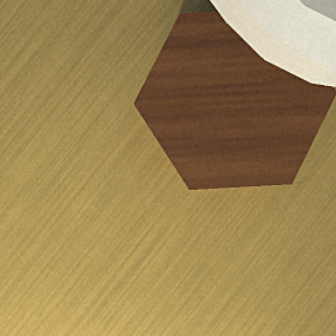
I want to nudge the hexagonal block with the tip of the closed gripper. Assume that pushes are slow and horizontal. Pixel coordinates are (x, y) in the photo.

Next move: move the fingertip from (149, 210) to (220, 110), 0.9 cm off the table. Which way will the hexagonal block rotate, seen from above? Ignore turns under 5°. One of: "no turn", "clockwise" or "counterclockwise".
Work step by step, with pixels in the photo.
In the photo, it goes mostly up.
The center of mass is at (232, 101).
The push's line passes through the center of mass.
Pushing up, through the center of mass, slides it with almost no turn.
Answer: no turn
